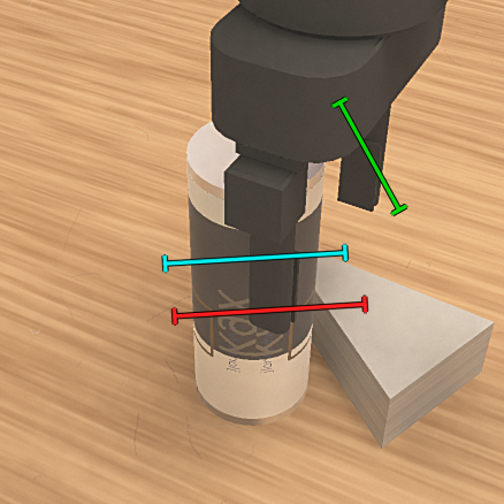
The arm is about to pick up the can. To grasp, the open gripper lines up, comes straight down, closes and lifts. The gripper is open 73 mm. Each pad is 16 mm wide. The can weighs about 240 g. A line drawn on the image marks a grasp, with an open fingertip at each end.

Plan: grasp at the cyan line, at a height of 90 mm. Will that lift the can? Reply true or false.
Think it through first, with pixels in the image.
Open fingertips: (165, 263) and (345, 252)
Way in: clear.
The fingers overlap it by 44 mm from their tips.
Width at the pads: 51 mm
Once gripped, the pads press on it about 10° from head-on.
Weight: about 240 g
Center of mass: (253, 278), 12 mm horizontally from the middle of where it's gripped
The pads can hold that.
Answer: true
